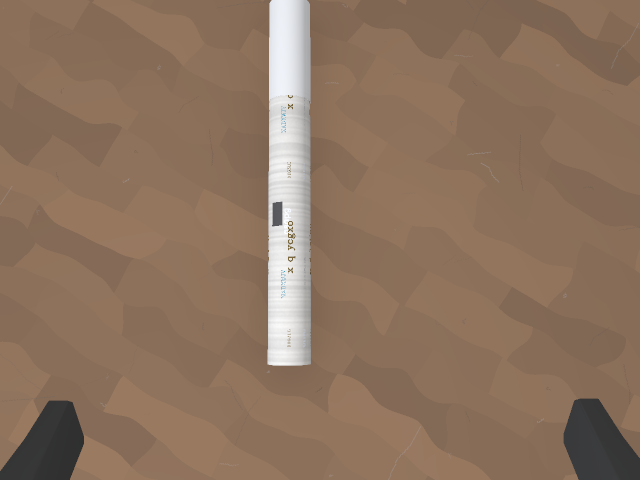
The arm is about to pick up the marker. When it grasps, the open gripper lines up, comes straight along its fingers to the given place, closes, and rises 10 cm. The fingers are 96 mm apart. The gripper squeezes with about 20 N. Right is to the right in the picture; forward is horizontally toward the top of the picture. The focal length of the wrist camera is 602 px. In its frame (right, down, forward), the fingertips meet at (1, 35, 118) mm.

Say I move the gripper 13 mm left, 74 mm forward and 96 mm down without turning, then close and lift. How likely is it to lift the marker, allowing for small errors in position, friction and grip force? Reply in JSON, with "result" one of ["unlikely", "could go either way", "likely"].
{"result": "unlikely"}

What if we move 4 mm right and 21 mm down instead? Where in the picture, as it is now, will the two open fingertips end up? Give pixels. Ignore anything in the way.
(132, 404) and (548, 402)

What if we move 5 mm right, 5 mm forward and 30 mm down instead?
(150, 378) and (538, 376)
